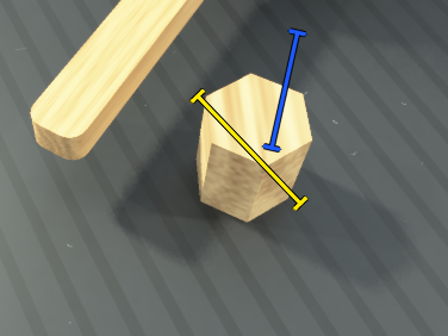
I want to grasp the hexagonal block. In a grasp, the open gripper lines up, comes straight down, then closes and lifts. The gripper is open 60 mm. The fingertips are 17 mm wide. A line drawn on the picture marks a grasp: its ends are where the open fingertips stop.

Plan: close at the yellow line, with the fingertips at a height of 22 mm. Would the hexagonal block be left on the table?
No.
